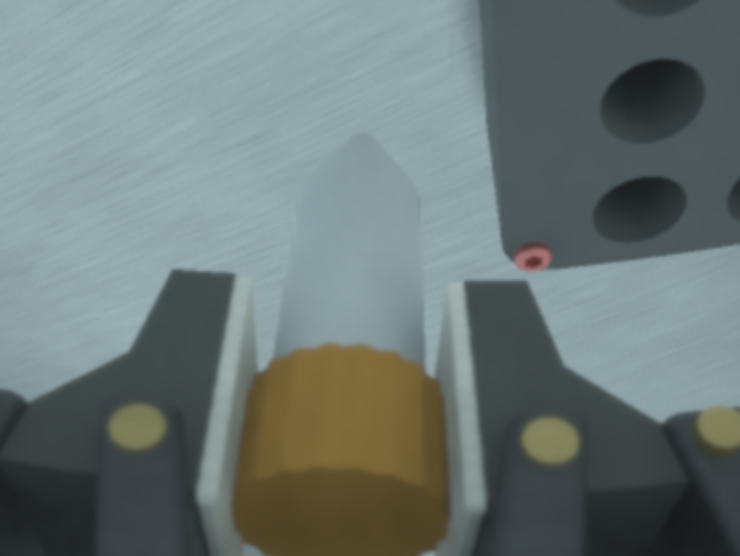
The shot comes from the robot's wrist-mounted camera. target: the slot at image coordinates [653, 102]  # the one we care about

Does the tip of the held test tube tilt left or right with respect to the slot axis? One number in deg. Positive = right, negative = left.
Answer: -2

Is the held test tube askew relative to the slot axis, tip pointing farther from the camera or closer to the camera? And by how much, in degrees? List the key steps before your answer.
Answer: If it were straight, the held test tube would be seen about 43° from end-on
It's seen about 34° from end-on
Its tail end leans 43 - 34 = 9° closer to the camera, so its tip points farther from the camera
Answer: farther, 9°

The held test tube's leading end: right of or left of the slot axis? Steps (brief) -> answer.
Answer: Tip at (362, 144), slot at (653, 102)
Gap along the axis ≈ 5.2 mm
Pushed straight in, it lands at (362, 120)
Its miss has a component of 291.7 px left
Scale that way ≈ 6.64 px/mm
Offset = 291.7 / 6.64 = 43.9 mm
Answer: left
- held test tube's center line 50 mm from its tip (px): (345, 422)
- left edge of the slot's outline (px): (599, 113)
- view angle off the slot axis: 44°
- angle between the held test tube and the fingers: 2°
